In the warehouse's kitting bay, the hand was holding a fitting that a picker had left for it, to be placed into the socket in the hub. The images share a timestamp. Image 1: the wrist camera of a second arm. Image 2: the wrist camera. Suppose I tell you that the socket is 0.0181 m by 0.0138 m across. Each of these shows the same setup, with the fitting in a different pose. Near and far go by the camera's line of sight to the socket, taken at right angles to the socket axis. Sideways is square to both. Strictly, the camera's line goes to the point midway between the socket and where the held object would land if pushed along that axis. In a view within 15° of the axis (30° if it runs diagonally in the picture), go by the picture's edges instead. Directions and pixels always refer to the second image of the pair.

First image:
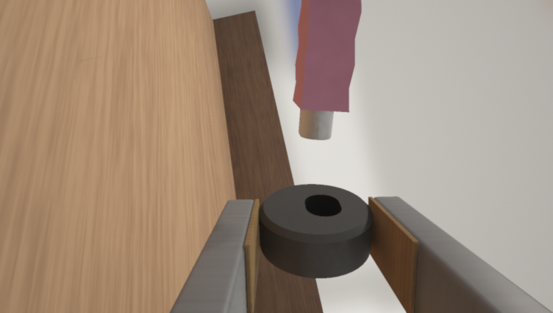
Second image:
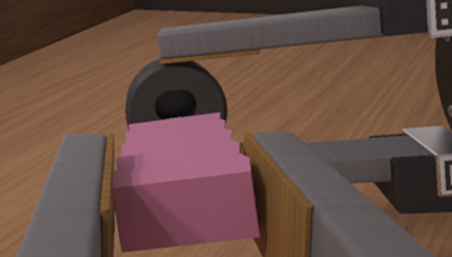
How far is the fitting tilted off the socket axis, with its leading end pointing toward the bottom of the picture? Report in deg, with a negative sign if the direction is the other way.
4.2
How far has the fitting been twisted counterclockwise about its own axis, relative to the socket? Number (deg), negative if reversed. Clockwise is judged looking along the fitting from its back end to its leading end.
1.4
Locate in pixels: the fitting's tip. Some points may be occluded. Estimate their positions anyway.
[176, 133]
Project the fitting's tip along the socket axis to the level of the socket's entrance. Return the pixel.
[170, 114]
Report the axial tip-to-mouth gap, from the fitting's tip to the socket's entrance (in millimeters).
27 mm

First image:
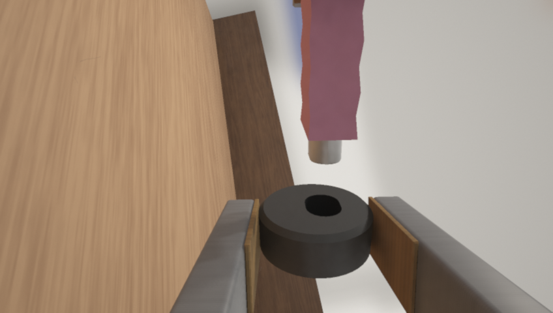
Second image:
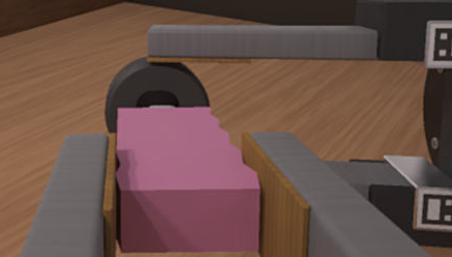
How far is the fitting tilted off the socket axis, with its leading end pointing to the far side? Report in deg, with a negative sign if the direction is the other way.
0.0
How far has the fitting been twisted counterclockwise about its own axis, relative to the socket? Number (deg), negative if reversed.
0.0
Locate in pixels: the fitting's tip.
[161, 120]
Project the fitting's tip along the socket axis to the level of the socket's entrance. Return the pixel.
[157, 106]
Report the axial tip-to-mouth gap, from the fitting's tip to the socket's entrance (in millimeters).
20 mm

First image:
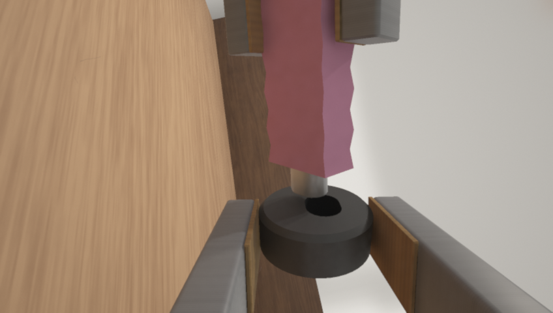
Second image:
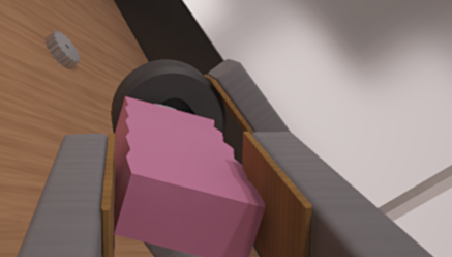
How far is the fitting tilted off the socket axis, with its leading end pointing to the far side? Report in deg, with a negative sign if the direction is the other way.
3.8
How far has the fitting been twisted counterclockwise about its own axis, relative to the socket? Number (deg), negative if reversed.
38.4
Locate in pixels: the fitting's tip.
[161, 120]
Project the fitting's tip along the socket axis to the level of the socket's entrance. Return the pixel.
[159, 117]
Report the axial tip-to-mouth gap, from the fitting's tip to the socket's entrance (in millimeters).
4 mm

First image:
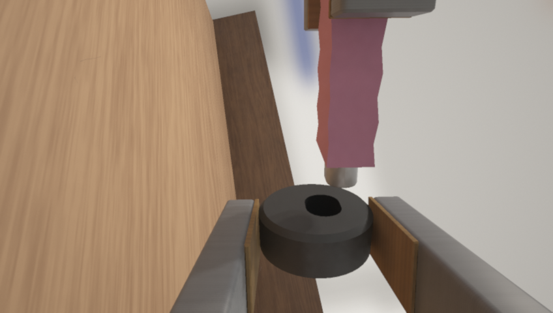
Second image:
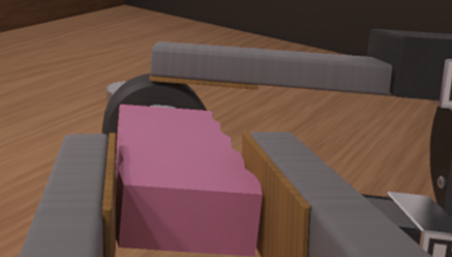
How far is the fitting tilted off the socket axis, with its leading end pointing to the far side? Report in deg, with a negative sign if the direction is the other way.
0.0
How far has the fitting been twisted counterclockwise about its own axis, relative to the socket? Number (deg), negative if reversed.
-1.2
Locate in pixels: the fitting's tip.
[161, 120]
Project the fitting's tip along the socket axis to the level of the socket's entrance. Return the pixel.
[159, 112]
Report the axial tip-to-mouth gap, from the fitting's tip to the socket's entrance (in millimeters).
11 mm
